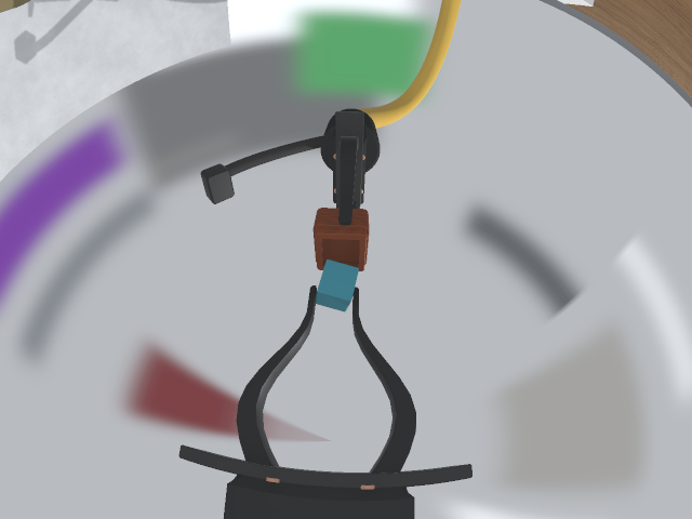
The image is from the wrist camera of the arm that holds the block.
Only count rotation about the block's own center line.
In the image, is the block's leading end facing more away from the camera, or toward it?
Away

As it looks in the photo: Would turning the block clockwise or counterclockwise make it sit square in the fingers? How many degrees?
Counterclockwise, 10 degrees

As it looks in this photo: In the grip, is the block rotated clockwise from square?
Yes
